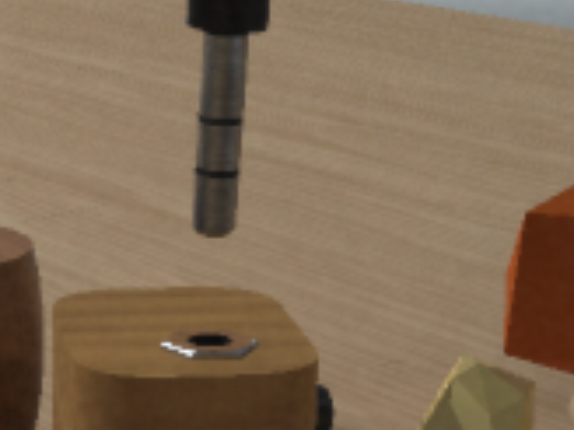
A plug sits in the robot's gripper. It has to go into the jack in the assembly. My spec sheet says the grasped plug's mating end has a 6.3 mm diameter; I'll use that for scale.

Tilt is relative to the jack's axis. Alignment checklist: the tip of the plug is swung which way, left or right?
left
